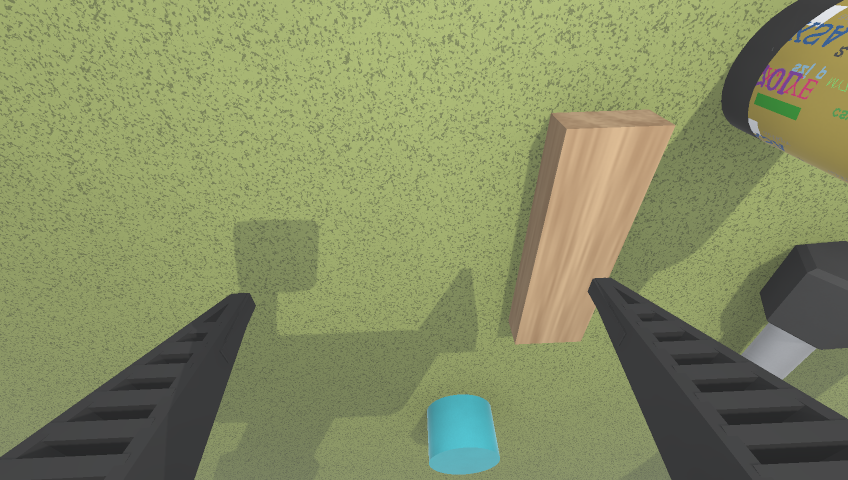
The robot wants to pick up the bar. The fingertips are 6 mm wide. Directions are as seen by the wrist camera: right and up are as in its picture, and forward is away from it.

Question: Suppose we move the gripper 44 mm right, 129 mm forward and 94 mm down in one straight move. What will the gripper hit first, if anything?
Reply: Nothing
